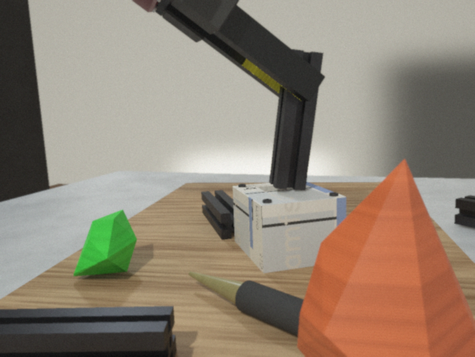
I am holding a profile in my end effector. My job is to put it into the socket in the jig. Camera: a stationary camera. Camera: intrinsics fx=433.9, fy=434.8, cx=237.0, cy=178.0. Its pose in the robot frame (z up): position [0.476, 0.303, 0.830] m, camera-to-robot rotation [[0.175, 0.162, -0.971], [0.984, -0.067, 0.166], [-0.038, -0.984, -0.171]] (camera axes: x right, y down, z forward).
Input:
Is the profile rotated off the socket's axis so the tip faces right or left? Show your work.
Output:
Tip at (286, 186)
50 mm back along its center line: (295, 111)
If it were straight, that would be at (285, 110)
The difference has a component of 10.7 px right
At about 1.55 px/mm, that's 10.7 / 1.55 = 6.9 mm
Its back end leans asin(6.9 / 50) = 8° that way, so its tip points left
Answer: Left
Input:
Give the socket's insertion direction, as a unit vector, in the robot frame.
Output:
[0.00, 0.00, -1.00]
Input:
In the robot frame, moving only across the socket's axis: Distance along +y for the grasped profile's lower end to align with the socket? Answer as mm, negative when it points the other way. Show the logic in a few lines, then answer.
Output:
Move right ≈ -7.2 mm, along [0.27, 0.96, 0.00]
Move farther from the camera ≈ 9.7 mm, along [-0.96, 0.27, 0.00]
y: -7.2 × 0.96 + 9.7 × 0.27 = -4.3 mm
Answer: -4.3
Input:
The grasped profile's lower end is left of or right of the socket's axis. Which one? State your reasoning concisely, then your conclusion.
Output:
Tip at (286, 186), socket at (276, 187)
Gap along the axis ≈ 2.3 mm
Pushed straight in, it lands at (286, 189)
Its miss has a component of 10.6 px right
Scale that way ≈ 1.47 px/mm
Offset = 10.6 / 1.47 = 7.2 mm
Answer: Right
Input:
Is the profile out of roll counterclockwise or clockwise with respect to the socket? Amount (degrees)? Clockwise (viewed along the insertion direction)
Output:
Clockwise, 7 degrees
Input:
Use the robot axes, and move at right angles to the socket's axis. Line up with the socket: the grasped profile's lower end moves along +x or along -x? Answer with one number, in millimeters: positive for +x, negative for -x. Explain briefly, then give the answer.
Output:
Move right ≈ -7.2 mm, along [0.27, 0.96, 0.00]
Move farther from the camera ≈ 9.7 mm, along [-0.96, 0.27, 0.00]
x: -7.2 × 0.27 + 9.7 × -0.96 = -11.3 mm
Answer: -11.3
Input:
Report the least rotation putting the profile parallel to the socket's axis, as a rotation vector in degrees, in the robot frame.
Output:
[8, -2, 0]
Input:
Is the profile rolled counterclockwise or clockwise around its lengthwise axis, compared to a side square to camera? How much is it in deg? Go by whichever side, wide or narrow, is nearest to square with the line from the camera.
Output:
Counterclockwise, 16 degrees
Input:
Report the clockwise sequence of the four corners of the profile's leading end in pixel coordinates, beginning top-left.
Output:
(268, 182), (296, 184), (305, 190), (275, 188)
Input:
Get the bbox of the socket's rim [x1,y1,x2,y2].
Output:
[256, 183, 296, 191]
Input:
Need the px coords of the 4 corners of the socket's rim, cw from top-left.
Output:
(256, 185), (284, 183), (296, 188), (266, 191)
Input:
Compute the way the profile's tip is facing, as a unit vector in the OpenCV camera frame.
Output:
[-0.10, 0.98, 0.17]
